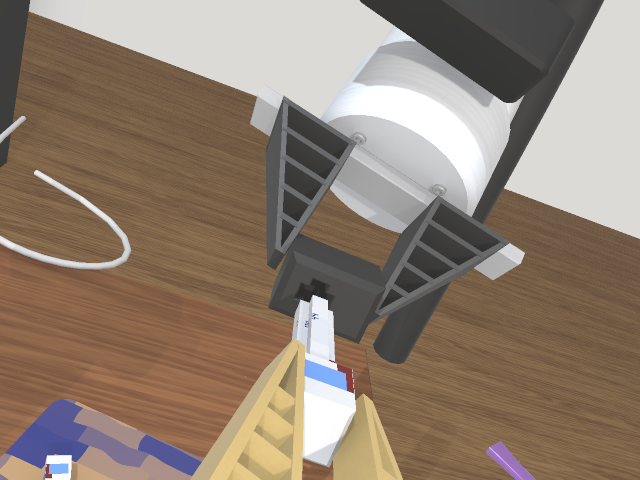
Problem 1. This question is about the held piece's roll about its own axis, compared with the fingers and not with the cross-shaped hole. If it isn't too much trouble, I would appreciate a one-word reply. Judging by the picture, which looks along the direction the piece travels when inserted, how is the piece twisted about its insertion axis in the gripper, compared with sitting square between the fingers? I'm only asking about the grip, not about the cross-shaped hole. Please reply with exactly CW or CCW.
CCW

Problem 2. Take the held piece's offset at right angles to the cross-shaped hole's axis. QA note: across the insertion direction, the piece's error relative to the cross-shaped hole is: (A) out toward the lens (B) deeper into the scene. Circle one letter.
B

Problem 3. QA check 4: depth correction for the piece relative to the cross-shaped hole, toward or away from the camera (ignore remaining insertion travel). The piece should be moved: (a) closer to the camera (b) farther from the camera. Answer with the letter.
a
